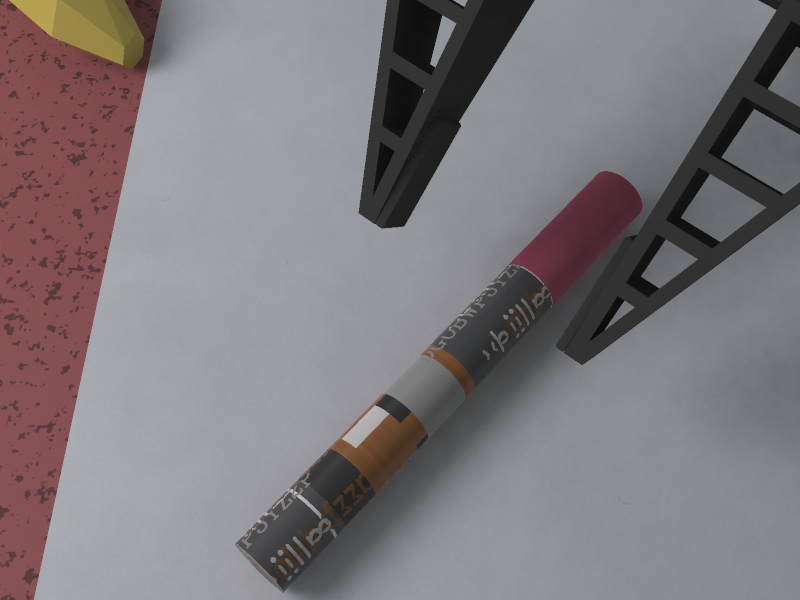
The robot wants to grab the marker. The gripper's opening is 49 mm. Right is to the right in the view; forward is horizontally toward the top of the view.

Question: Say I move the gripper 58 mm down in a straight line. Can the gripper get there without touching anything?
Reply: No.
